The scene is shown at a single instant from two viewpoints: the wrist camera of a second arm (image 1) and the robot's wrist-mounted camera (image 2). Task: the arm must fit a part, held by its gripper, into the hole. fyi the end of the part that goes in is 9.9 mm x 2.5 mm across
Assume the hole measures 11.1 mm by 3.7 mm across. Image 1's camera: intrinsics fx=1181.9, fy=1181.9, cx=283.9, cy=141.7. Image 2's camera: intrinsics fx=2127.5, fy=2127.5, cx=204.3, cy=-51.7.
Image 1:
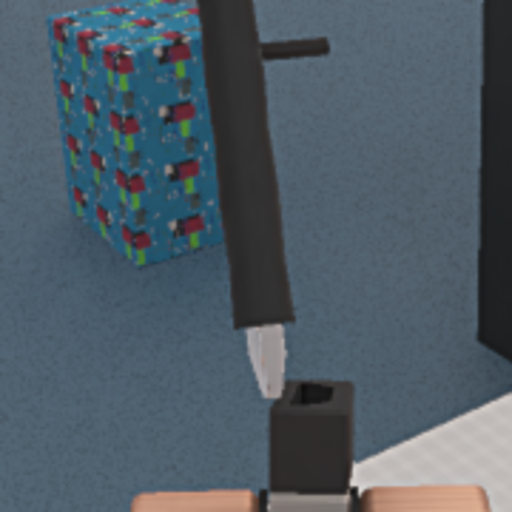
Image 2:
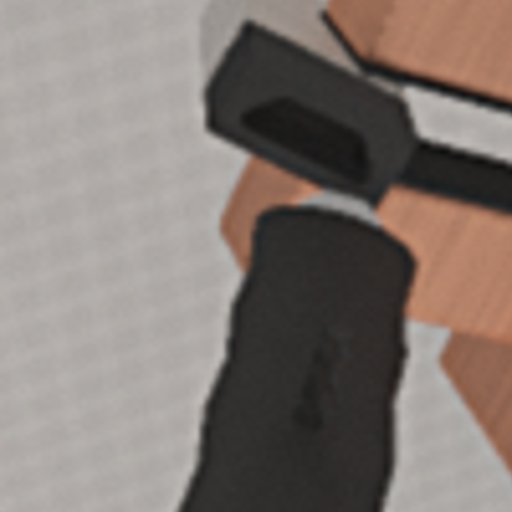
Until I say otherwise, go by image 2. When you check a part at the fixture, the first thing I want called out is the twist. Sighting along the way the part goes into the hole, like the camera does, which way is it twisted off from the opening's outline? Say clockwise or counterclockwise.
counterclockwise

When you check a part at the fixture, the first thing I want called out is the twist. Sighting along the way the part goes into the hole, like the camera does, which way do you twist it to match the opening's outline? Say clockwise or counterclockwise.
clockwise

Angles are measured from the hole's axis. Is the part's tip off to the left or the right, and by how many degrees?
The right, 11°

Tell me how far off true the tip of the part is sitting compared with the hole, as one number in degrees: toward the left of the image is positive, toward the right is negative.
-11°

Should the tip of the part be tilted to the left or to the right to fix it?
The tip should be tilted to the left.

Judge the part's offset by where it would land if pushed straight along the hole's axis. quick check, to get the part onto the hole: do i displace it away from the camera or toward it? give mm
toward the camera, 6 mm

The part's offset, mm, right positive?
1 mm

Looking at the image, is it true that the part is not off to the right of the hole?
No

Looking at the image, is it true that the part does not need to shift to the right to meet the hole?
Yes
